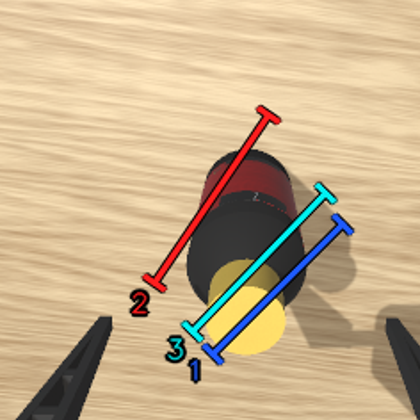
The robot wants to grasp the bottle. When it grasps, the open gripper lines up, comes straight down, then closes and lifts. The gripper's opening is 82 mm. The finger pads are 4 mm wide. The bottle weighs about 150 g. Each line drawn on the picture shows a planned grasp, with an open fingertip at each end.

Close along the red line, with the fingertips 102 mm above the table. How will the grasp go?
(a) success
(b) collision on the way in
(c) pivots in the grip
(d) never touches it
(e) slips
d
